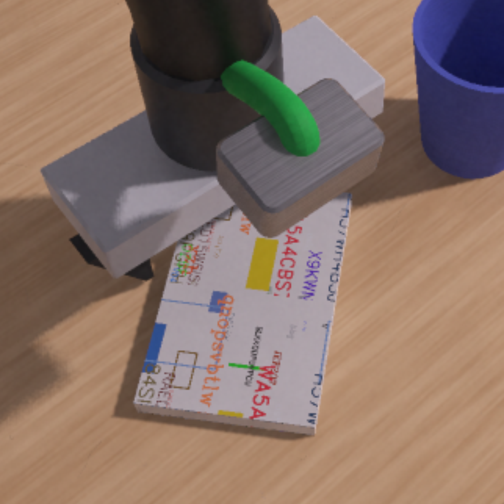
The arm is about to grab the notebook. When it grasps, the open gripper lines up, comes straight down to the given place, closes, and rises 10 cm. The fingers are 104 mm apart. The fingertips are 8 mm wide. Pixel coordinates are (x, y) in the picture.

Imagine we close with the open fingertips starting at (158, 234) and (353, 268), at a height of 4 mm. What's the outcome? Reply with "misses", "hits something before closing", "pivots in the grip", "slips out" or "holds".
holds
